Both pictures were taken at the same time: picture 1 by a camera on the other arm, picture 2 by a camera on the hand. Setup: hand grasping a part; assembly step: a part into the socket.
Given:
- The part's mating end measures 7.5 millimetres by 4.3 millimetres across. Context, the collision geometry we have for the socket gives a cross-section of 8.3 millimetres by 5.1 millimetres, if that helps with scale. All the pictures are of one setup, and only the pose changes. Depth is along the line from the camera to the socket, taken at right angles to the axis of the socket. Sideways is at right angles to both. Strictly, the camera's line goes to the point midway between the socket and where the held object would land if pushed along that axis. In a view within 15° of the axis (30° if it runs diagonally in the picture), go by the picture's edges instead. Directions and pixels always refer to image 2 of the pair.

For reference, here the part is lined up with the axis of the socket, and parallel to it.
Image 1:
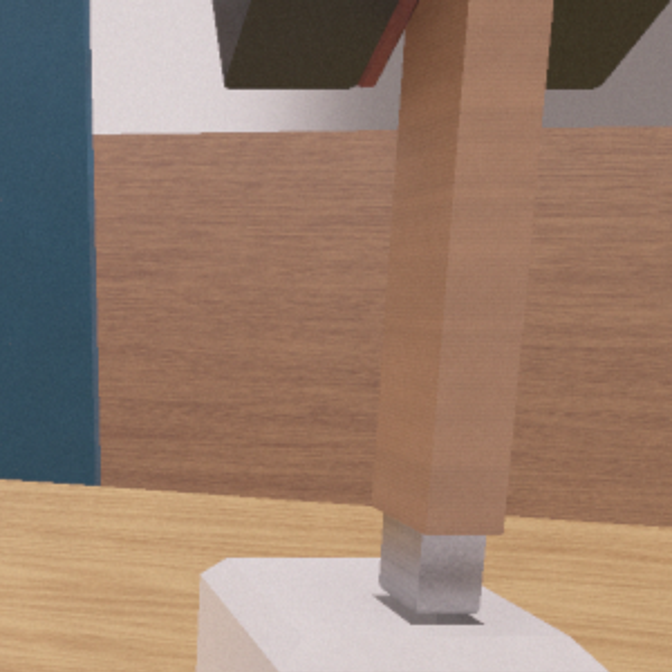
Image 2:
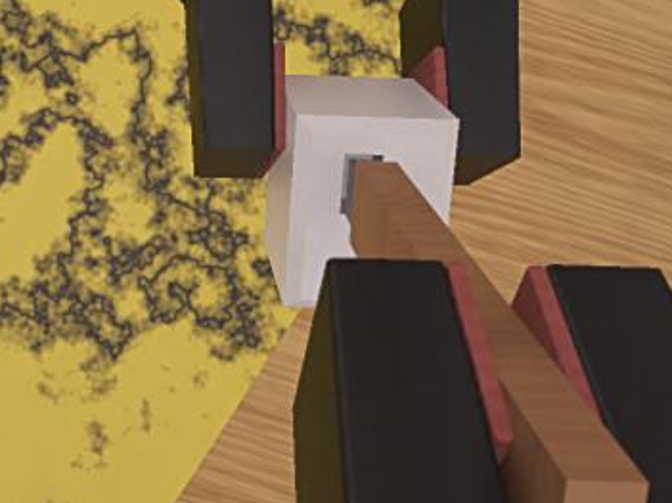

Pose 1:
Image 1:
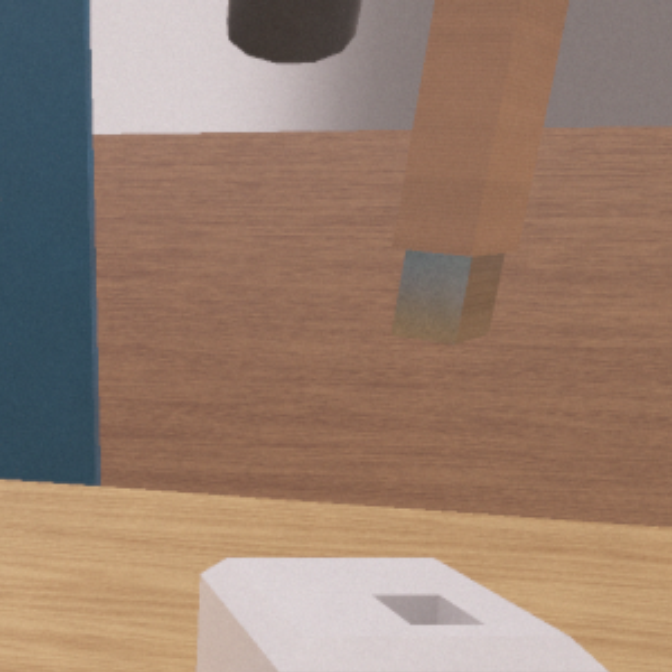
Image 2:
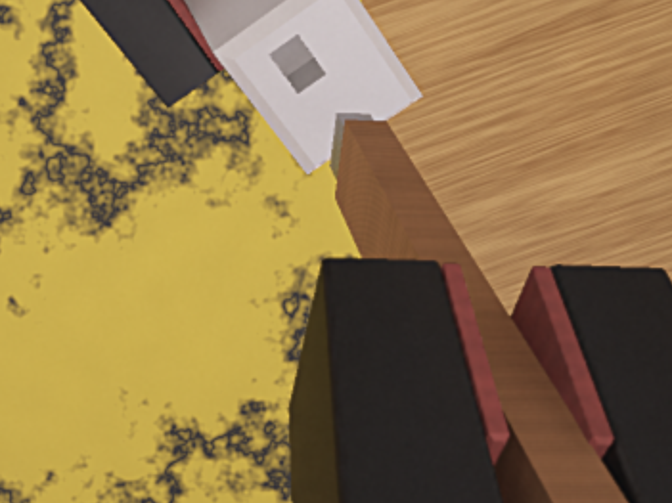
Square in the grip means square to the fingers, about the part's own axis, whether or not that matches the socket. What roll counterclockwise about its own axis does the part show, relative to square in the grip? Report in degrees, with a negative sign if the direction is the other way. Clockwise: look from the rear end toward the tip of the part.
-1

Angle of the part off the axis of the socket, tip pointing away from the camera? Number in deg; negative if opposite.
+7

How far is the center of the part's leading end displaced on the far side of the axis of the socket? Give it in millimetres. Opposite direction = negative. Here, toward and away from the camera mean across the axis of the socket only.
+1.7

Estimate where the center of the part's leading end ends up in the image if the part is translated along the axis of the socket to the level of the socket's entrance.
(302, 73)

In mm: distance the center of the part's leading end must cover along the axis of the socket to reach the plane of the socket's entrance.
19.1 mm

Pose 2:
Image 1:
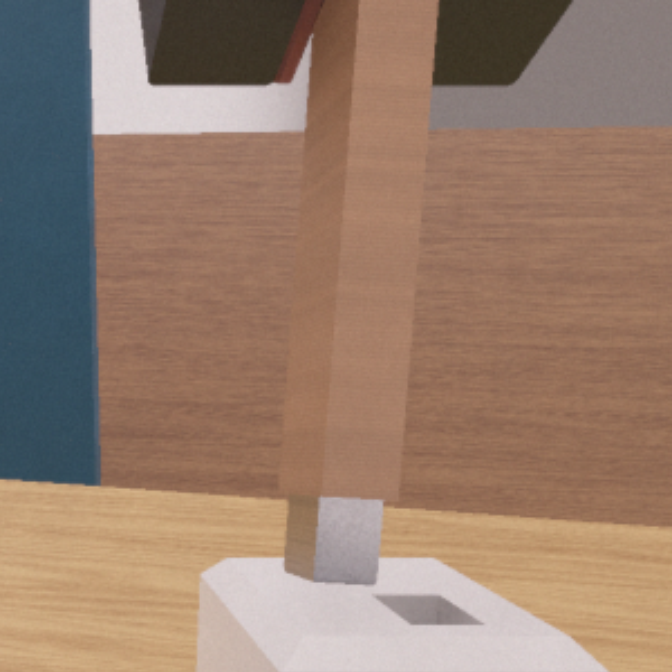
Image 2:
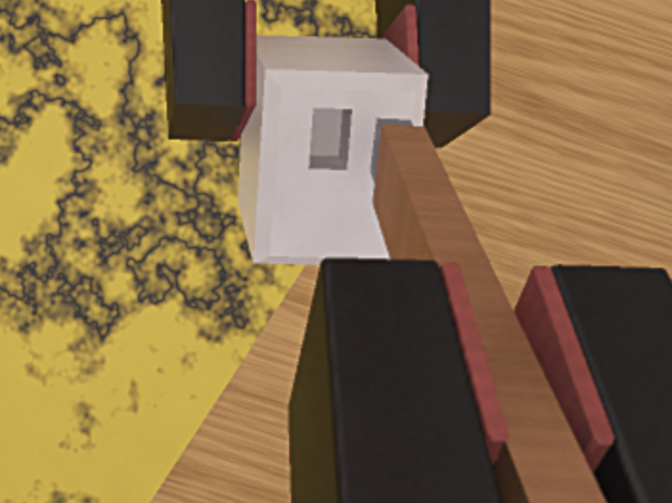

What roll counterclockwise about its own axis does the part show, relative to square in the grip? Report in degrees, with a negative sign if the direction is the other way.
0

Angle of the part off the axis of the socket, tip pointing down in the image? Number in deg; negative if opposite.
-8

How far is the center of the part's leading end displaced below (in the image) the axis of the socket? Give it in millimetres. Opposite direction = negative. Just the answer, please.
0.0

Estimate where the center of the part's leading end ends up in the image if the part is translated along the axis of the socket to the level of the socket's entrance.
(385, 139)

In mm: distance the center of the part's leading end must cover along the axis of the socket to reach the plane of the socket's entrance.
2.3 mm

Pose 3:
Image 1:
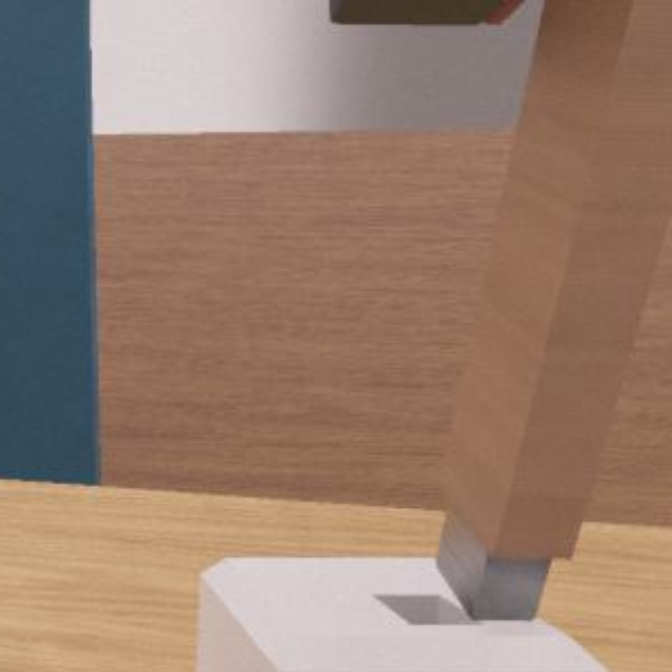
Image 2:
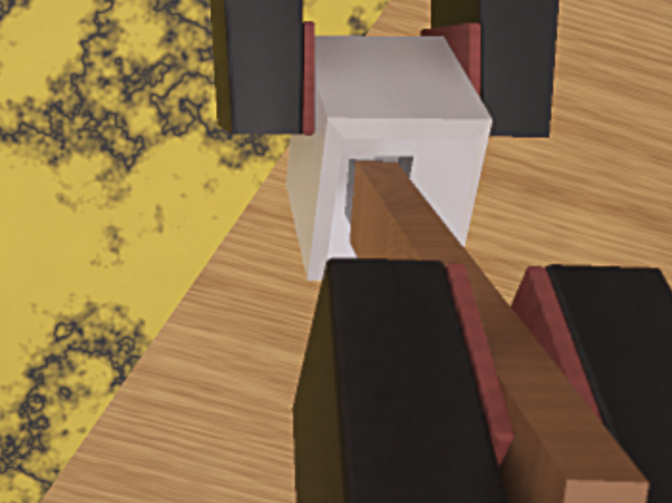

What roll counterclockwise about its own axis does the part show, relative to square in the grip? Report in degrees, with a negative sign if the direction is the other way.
0

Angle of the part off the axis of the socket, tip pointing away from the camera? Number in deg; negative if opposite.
+15

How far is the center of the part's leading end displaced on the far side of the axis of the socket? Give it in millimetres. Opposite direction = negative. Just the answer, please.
-1.6

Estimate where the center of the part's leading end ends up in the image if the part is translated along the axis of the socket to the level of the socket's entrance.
(360, 180)

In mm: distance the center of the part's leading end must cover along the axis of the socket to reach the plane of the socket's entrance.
1.2 mm
